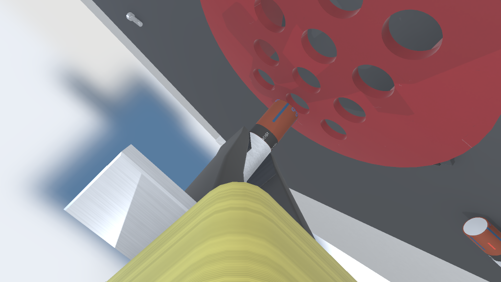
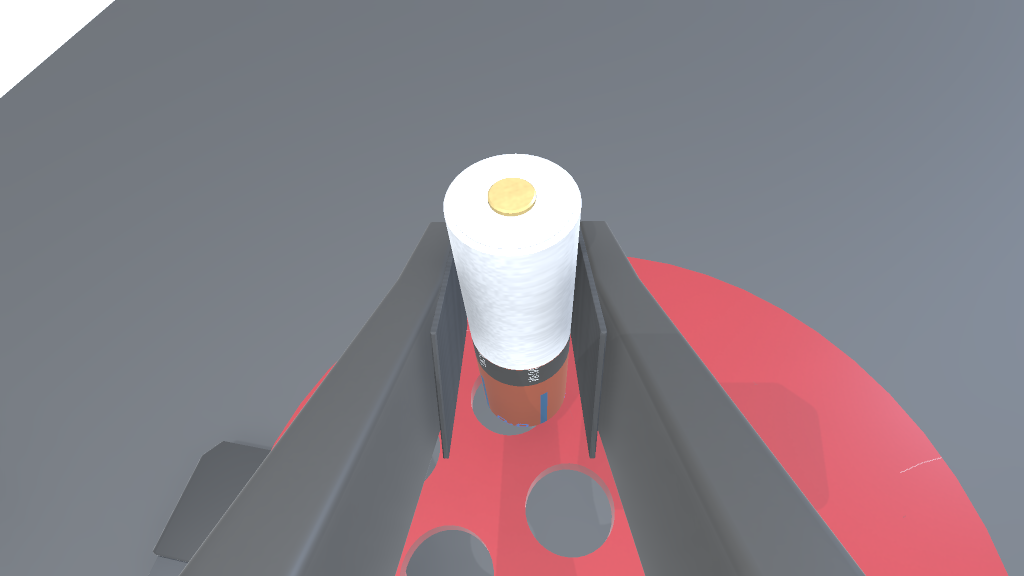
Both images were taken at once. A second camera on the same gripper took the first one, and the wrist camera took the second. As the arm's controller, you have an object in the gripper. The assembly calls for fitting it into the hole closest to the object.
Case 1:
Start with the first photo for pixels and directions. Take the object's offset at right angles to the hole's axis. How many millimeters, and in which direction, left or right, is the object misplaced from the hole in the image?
3 mm, left

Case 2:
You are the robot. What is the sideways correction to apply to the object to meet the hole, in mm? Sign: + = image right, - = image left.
+3 mm

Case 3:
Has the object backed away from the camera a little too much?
No

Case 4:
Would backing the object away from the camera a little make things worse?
No
